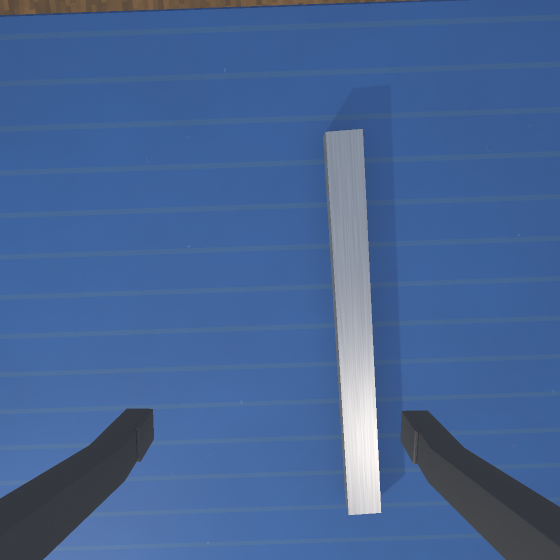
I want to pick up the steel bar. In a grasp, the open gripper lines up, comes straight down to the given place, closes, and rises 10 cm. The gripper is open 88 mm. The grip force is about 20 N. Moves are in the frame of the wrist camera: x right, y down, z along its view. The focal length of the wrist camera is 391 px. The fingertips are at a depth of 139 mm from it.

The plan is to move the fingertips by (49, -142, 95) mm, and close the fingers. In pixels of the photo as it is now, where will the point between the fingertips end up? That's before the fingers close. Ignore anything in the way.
(360, 129)

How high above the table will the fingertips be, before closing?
2 mm

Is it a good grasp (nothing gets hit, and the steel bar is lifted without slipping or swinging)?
No
